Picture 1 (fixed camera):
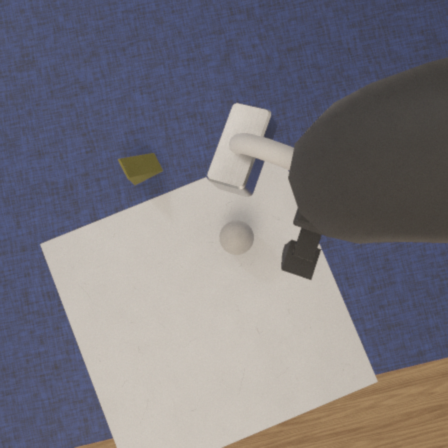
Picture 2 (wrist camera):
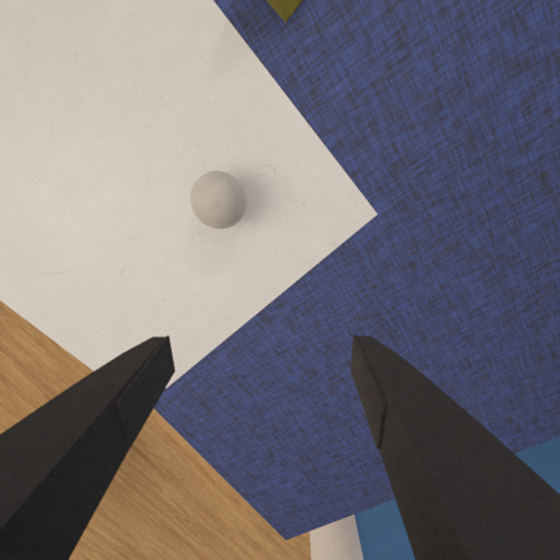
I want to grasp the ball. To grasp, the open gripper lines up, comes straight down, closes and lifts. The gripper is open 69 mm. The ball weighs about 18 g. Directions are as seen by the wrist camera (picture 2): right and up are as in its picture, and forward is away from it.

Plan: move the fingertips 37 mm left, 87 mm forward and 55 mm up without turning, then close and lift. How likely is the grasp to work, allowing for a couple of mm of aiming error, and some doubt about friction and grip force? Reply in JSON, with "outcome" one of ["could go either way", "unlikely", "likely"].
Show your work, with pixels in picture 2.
Open fingertips: [167, 242] and [265, 241]
Their height above the table: 26 mm
Way in: clear.
Between the pads: nothing. They close 1 mm to the side of it.
Answer: {"outcome": "unlikely"}

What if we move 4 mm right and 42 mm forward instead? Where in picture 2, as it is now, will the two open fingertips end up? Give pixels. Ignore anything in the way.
[210, 332] and [338, 332]
